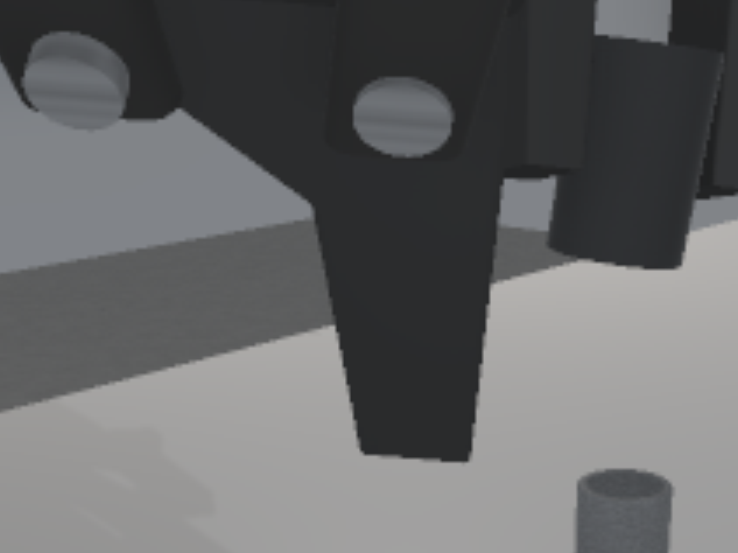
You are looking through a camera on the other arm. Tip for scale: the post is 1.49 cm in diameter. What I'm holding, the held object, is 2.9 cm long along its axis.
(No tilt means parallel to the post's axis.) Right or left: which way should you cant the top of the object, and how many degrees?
Left, 8.0 degrees
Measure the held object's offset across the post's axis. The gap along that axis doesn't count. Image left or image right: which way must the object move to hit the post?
Image right
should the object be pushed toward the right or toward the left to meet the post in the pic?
toward the right
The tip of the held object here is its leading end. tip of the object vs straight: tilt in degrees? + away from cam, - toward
-3.6°
